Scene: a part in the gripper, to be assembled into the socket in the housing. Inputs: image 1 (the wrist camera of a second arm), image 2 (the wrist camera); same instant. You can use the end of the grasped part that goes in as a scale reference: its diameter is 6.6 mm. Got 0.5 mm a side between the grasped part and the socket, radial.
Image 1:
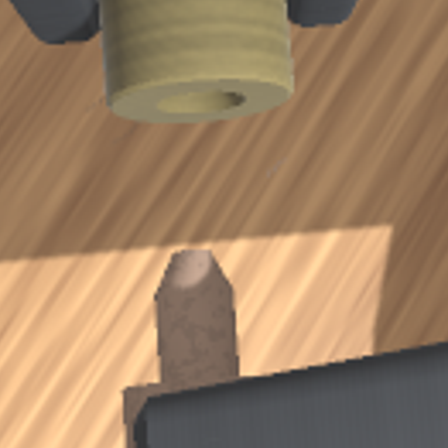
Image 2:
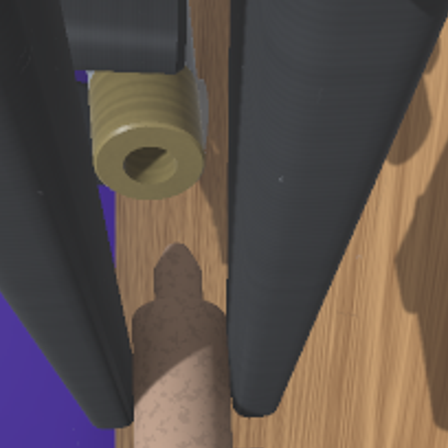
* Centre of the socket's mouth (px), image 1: (201, 102)
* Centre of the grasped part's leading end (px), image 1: (191, 252)
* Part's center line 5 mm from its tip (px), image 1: (195, 311)
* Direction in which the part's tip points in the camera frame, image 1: [-0.08, -0.98, 0.18]
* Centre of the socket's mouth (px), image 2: (150, 165)
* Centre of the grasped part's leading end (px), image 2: (176, 249)
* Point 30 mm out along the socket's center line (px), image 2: (167, 362)
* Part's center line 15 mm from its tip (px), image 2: (180, 348)
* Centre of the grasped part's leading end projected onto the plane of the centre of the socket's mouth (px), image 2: (170, 175)
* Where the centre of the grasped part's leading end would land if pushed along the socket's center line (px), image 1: (179, 112)
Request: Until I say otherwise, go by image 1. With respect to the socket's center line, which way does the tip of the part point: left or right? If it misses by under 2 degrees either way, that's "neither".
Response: neither
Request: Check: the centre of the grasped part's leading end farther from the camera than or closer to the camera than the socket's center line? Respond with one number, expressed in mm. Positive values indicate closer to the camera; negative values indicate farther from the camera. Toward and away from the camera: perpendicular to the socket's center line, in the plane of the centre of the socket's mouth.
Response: -3
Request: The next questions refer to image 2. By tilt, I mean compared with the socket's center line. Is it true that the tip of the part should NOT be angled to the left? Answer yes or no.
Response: no
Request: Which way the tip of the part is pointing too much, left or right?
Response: It points too much to the right.
